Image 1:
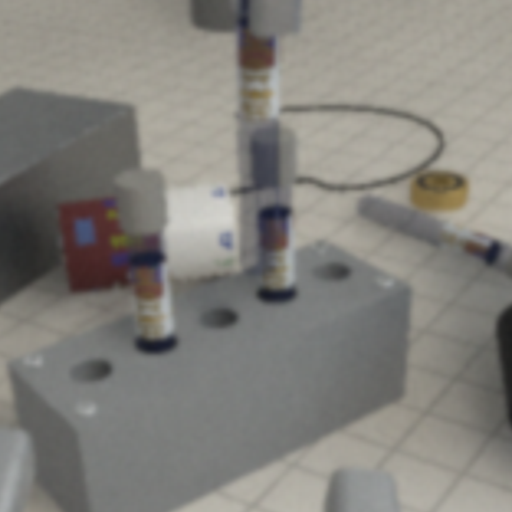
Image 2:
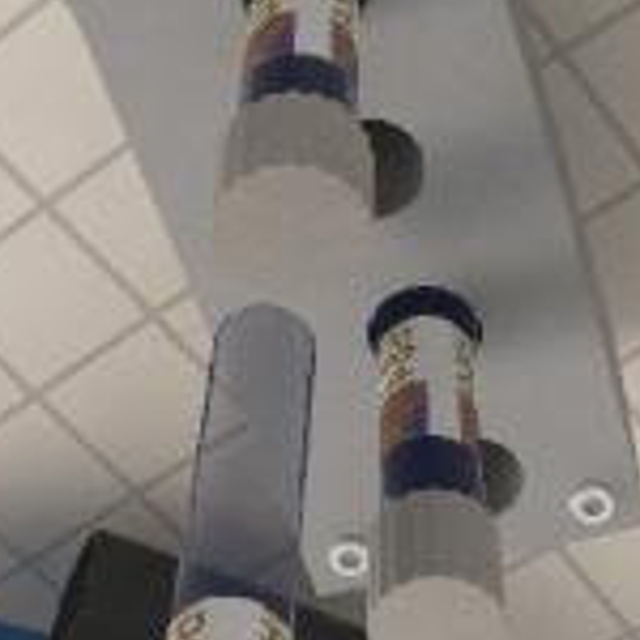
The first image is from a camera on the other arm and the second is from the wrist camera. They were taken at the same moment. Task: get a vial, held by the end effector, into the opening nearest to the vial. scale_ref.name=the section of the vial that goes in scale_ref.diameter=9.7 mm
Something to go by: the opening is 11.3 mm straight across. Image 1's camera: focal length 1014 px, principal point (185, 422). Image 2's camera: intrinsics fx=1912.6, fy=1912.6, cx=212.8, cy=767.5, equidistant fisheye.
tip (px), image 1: (258, 267)
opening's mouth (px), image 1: (218, 317)
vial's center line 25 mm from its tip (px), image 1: (258, 176)
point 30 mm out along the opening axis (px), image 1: (212, 216)
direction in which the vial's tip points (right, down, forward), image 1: [0.05, 0.79, 0.61]
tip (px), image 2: (265, 343)
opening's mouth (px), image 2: (368, 170)
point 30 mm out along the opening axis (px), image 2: (370, 335)
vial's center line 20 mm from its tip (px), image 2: (249, 474)
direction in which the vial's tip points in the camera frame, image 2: [0.09, -0.73, 0.68]
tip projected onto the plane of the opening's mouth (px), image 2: (272, 247)
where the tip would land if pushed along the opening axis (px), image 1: (260, 327)
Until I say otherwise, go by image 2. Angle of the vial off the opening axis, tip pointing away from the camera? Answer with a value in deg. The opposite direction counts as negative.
-1
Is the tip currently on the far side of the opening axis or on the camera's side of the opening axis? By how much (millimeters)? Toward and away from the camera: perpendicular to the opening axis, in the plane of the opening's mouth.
9 mm to the far side
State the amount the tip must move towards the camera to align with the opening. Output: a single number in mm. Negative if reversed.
9
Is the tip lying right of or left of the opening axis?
left
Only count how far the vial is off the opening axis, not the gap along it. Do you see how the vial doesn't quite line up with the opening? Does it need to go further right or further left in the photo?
It needs to go further right.
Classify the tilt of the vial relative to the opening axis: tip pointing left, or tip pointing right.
right
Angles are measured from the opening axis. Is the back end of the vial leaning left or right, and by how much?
Left, 2°
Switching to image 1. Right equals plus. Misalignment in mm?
11 mm
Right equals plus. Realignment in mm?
-11 mm
